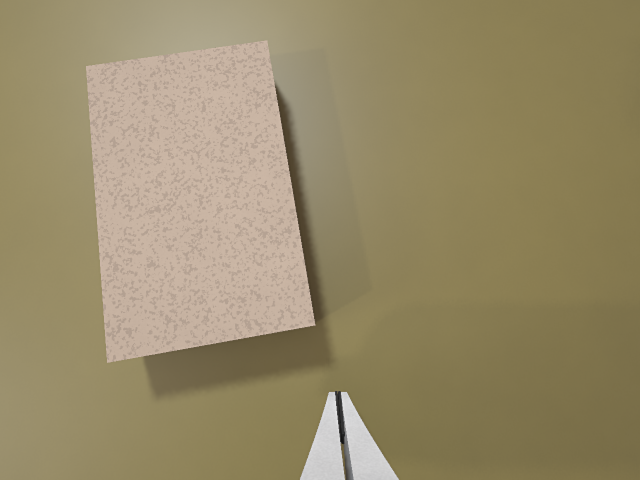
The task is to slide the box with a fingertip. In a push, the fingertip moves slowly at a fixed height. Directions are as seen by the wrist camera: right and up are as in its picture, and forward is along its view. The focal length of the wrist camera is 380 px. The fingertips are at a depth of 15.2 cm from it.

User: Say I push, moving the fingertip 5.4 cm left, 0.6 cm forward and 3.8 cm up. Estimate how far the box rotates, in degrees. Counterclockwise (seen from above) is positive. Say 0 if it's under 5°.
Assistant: -11
